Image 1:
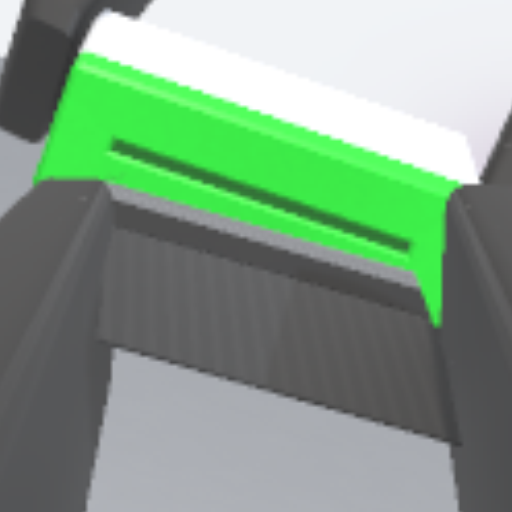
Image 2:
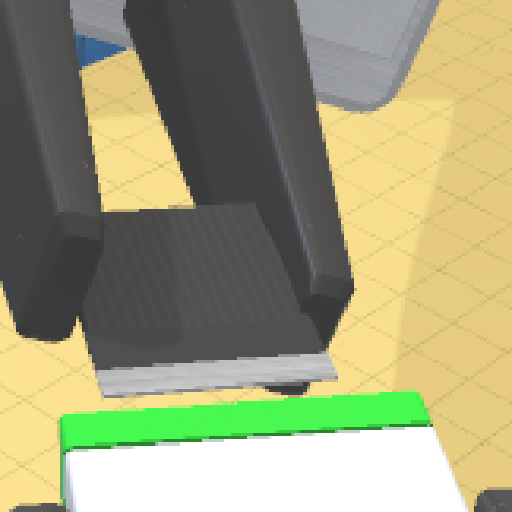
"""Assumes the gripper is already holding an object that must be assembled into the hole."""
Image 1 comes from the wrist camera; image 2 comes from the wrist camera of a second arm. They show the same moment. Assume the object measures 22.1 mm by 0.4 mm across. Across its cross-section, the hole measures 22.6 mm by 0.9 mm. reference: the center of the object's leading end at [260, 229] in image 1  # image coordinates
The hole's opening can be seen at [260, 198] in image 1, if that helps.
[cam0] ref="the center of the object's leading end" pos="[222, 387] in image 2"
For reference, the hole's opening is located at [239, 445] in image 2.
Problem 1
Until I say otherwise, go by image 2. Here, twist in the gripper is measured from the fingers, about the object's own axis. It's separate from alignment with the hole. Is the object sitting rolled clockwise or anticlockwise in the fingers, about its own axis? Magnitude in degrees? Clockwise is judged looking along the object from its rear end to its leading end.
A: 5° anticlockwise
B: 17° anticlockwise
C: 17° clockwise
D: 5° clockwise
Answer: C
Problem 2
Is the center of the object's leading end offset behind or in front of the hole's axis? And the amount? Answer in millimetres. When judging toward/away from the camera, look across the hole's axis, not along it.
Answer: 0 mm
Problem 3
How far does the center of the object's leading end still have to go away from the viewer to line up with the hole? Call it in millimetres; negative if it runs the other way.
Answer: 0
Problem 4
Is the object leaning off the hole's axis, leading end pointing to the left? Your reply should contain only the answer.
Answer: no
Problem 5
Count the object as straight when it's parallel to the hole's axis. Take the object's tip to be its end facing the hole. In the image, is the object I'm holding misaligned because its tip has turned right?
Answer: Yes
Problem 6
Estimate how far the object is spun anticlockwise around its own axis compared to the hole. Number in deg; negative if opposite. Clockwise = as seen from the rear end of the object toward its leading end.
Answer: 2
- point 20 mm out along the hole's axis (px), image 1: [257, 274]
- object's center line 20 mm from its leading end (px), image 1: [277, 322]
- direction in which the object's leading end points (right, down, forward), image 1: [-0.04, -0.27, 0.96]
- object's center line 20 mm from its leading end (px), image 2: [177, 273]
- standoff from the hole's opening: 9 mm
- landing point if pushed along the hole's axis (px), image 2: [238, 445]
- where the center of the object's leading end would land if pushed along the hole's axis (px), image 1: [262, 198]
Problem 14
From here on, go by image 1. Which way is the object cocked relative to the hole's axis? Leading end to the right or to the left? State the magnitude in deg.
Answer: 4° left
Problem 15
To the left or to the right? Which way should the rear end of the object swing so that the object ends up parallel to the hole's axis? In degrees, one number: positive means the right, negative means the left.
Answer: -4
